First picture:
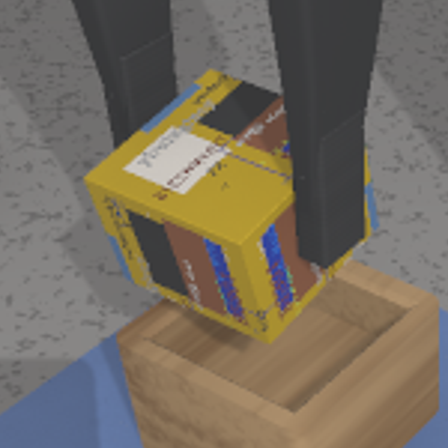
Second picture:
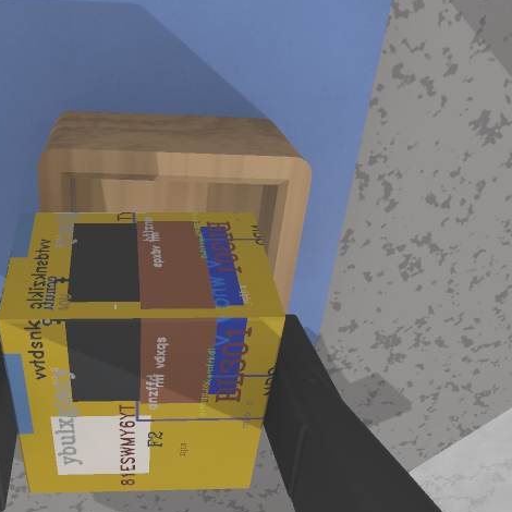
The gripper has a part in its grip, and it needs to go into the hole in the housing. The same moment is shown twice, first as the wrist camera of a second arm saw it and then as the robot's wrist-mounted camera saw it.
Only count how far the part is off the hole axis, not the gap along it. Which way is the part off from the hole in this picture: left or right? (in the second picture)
left

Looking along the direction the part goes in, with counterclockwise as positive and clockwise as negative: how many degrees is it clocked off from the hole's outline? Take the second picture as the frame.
1.5°

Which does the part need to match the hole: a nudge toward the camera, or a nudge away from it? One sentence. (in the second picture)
It needs a nudge away from the camera.

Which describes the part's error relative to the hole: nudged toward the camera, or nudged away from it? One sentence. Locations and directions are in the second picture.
It's nudged toward the camera.

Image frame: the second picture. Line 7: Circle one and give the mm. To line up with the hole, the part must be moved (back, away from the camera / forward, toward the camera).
Back, away from the camera, 3 mm

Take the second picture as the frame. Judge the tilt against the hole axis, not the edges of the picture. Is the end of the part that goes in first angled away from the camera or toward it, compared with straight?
toward

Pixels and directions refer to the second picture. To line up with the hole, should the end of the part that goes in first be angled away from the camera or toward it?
away

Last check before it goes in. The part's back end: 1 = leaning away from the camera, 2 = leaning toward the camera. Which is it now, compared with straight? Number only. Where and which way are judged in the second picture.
1
